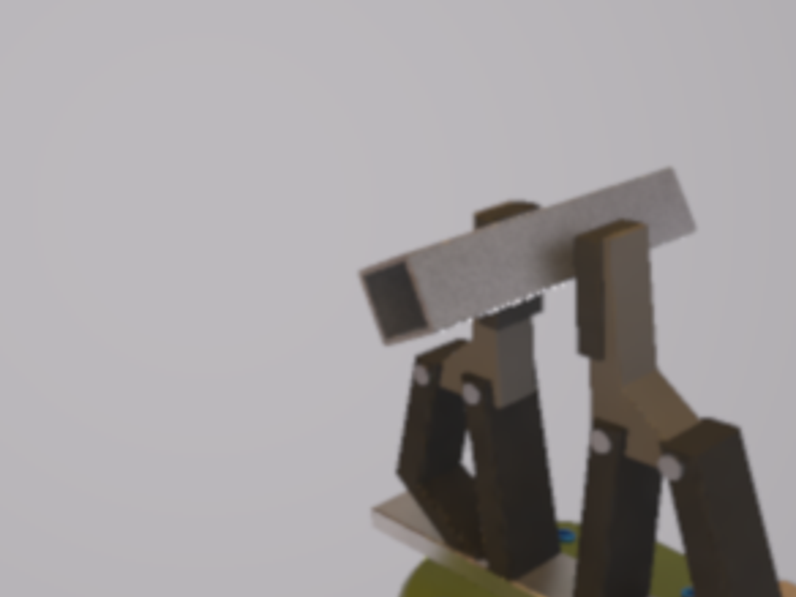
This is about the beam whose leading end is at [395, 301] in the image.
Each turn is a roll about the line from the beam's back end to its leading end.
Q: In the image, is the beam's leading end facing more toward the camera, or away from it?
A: Toward
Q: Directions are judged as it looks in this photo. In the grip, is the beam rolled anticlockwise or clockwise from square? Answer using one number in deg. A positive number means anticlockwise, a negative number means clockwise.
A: +24.6
